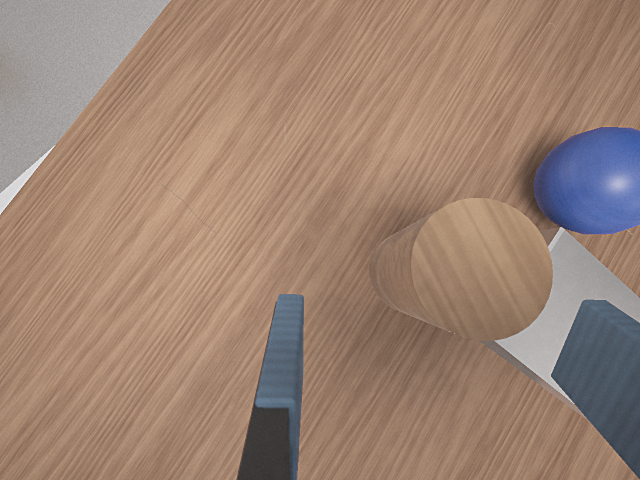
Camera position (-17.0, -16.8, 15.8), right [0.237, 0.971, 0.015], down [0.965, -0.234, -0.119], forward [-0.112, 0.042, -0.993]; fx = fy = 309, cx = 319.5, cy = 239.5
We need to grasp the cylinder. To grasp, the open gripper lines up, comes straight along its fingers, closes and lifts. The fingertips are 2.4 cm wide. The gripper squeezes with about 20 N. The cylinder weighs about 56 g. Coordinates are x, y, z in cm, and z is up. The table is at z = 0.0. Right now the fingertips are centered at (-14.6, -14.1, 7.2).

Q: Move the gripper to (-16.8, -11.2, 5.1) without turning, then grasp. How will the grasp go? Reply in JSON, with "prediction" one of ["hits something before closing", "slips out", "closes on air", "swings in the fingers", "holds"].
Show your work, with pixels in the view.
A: Open fingertips: (370, 241) and (571, 245)
Their height above the table: 5.1 cm
Way in: clear.
The fingers overlap it by 2.8 cm from their tips.
Width at the pads: 4.1 cm
Once gripped, the pads press on it head-on.
Weight: about 56 g
Center of mass: (436, 270)
The pads can hold that.
Answer: {"prediction": "holds"}

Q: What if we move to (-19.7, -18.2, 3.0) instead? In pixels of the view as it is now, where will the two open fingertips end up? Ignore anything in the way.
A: (183, 221) and (352, 224)

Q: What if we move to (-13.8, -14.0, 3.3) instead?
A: (313, 338) and (493, 341)

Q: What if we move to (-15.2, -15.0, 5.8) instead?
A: (271, 315) and (493, 319)

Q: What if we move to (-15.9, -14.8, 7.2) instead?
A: (265, 296) and (522, 300)

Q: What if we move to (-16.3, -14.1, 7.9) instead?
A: (287, 274) and (563, 279)

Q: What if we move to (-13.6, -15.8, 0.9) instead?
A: (278, 339) and (429, 342)

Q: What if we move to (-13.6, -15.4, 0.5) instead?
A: (286, 336) and (433, 339)
